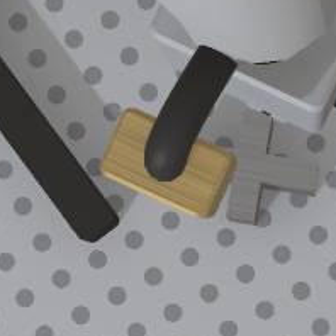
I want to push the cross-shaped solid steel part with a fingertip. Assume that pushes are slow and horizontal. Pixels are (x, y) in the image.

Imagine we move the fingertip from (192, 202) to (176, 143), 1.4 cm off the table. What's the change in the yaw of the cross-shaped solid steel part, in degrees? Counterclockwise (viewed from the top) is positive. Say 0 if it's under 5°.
-28
